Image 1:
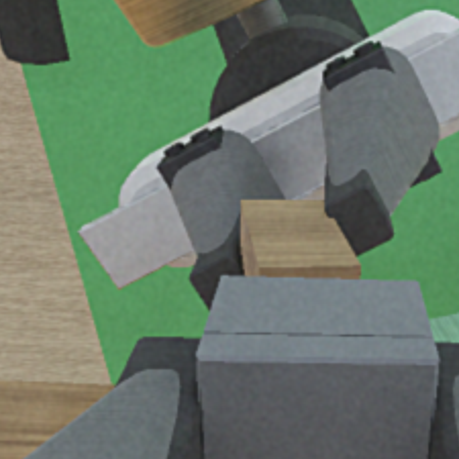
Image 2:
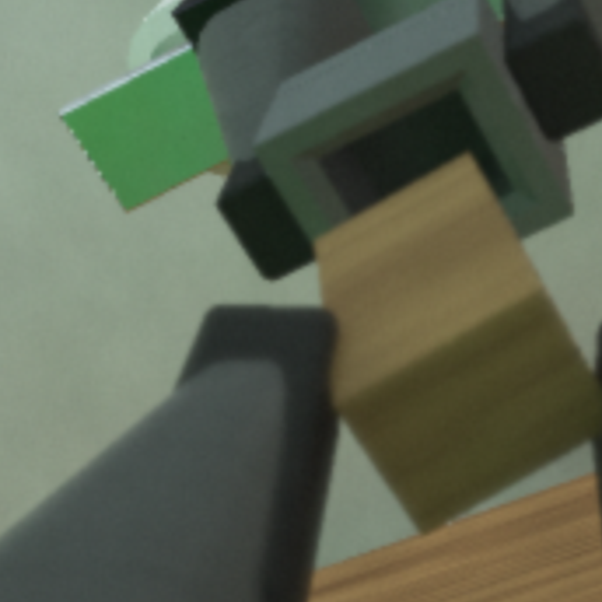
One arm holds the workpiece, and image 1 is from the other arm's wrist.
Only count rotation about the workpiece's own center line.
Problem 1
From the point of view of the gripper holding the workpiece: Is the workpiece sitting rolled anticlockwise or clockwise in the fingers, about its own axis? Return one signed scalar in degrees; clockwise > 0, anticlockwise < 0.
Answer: -31
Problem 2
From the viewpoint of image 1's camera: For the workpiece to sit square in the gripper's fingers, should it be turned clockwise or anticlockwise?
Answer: anticlockwise
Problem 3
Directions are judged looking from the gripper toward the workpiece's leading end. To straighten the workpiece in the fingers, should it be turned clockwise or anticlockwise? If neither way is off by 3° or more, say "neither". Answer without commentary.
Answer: clockwise
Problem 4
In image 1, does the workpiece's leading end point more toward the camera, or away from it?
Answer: toward
